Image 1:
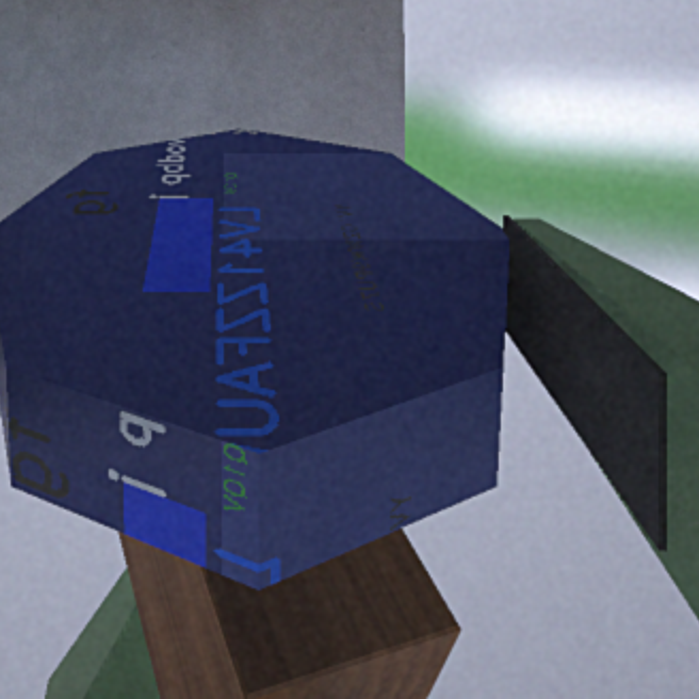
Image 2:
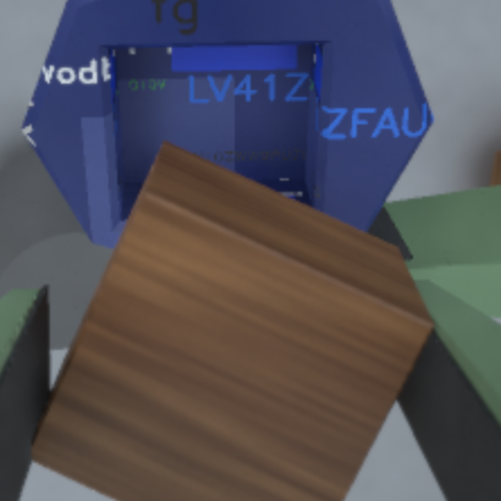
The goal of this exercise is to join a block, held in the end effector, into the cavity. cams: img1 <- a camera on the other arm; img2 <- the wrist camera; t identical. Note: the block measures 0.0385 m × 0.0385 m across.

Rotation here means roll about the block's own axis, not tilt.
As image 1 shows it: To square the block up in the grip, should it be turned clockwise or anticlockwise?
clockwise
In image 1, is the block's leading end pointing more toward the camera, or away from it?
toward
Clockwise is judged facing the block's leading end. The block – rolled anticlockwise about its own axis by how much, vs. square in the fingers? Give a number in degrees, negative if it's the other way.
25.4
